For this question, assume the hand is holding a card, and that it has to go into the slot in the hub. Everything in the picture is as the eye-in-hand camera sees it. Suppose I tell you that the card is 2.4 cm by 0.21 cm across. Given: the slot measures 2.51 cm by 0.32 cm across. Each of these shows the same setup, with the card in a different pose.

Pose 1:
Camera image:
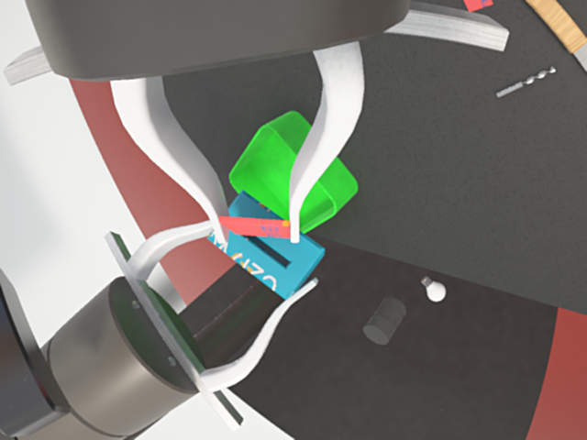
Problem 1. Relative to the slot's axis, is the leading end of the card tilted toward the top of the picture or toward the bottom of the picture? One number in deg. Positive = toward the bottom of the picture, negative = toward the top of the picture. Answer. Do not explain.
0.0

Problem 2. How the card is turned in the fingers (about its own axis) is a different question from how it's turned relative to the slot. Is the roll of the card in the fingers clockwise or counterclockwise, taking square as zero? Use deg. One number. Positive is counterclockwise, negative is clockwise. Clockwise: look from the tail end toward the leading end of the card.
-5.3

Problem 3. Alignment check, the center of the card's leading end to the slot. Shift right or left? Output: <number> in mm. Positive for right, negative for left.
0.2

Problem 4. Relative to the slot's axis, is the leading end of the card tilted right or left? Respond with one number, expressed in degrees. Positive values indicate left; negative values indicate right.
4.1
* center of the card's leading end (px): (263, 233)

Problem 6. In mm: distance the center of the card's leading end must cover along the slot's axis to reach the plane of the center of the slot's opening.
Hard to tell from nearly end-on: about 0 to 7 mm. A side view would settle it.

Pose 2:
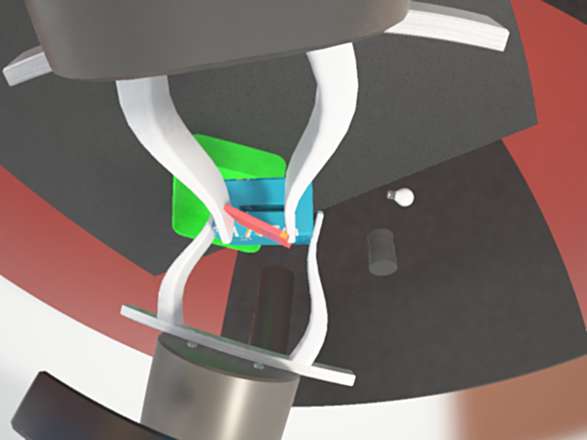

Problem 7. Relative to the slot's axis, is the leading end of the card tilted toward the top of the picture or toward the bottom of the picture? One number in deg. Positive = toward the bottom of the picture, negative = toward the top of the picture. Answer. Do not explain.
0.0

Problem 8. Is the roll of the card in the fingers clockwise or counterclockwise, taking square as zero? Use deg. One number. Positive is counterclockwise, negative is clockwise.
-26.5

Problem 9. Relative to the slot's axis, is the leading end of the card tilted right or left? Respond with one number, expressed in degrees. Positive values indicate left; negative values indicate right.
0.0
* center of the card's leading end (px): (265, 233)

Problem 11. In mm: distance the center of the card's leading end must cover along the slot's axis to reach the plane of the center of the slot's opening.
Hard to tell from nearly end-on: about 0 to 11 mm. A side view would settle it.

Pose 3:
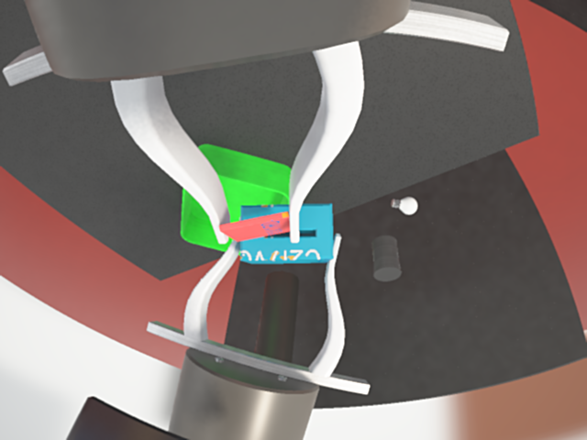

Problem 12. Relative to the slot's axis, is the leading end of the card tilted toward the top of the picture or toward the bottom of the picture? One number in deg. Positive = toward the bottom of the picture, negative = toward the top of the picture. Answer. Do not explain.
0.0

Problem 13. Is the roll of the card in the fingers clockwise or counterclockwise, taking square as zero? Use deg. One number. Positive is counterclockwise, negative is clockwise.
10.4

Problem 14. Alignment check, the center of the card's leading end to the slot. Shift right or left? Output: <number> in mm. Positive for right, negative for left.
10.7

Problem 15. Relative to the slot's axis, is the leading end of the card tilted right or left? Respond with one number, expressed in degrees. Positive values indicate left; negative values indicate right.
0.0
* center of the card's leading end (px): (263, 233)

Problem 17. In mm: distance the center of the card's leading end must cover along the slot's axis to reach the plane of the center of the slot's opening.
Hard to tell from nearly end-on: about 8 to 24 mm. A side view would settle it.

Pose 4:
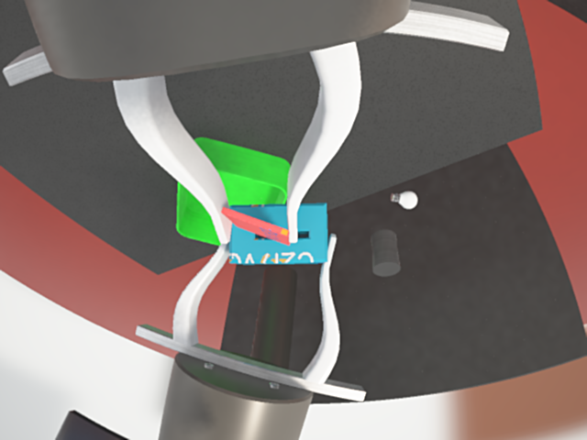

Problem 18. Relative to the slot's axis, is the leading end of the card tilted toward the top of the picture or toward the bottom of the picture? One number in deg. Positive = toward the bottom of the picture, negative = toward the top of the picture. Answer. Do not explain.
1.6

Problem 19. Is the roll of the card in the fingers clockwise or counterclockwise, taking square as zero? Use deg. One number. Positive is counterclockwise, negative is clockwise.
-20.7

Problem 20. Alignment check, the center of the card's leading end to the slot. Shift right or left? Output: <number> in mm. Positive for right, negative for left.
7.3

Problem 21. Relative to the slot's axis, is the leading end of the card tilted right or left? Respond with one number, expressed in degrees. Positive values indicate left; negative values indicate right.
0.5
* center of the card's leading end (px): (263, 233)

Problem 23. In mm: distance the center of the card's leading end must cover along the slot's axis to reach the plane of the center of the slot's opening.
Hard to tell from nearly end-on: about 0 to 15 mm. A side view would settle it.
